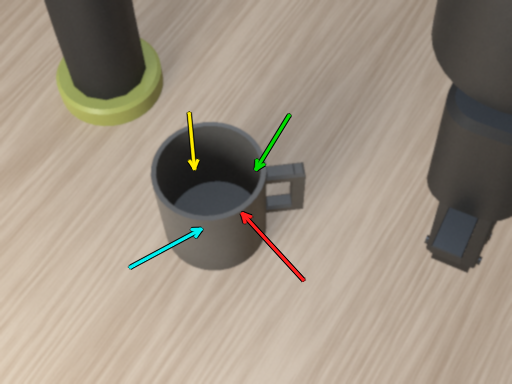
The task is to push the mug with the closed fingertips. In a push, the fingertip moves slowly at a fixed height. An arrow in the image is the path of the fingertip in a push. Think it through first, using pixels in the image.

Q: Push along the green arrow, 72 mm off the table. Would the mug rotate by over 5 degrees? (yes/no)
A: Center of mass: (221, 201)
Path: (289, 115) to (256, 169)
Looking along the push, its line passes 21 mm left of the center of mass.
Pushing on the left turns it clockwise.
Answer: yes
